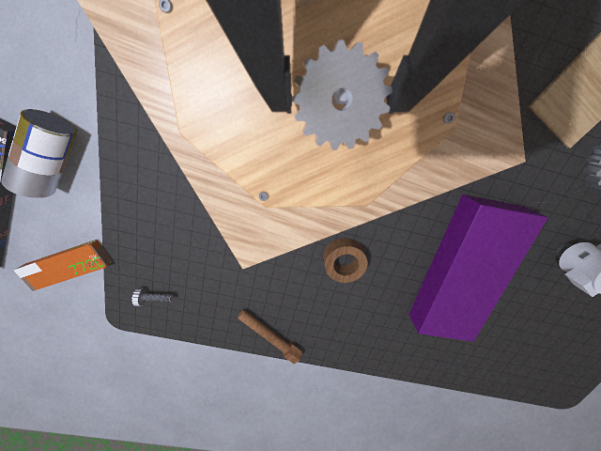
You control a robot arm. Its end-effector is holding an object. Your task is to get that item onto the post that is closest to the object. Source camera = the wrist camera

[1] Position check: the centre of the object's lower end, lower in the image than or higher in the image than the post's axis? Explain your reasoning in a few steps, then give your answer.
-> Leading end at [338, 99], post at [344, 94]
Gap along the axis ≈ 2.4 mm
Pushed straight on, it lands at [338, 99]
Its miss has a component of 4.9 px toward the bottom of the picture
Scale that way ≈ 2.23 px/mm
Offset = 4.9 / 2.23 = 2.2 mm
Final answer: Lower
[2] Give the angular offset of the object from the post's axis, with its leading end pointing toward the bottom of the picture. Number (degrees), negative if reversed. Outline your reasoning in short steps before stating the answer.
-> Leading end at [338, 99]
10 mm back along its center line: [342, 99]
If it were straight, that would be at [341, 98]
The difference has a component of 0.7 px toward the bottom of the picture
At about 2.43 px/mm, that's 0.7 / 2.43 = 0.3 mm
Its tail end leans asin(0.3 / 10) = 2° that way, so its leading end points toward the top of the picture
Final answer: -2
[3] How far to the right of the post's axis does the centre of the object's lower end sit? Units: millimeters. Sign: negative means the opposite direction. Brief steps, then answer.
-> Leading end at [338, 99], post at [344, 94]
Gap along the axis ≈ 2.4 mm
Pushed straight on, it lands at [338, 99]
Its miss has a component of 5.8 px to the left
Scale that way ≈ 2.03 px/mm
Offset = 5.8 / 2.03 = 2.9 mm
Final answer: -2.9
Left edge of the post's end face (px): [337, 94]
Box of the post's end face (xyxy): [337, 87, 350, 101]
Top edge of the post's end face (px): [344, 87]
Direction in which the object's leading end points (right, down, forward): [-0.04, -0.41, 0.91]
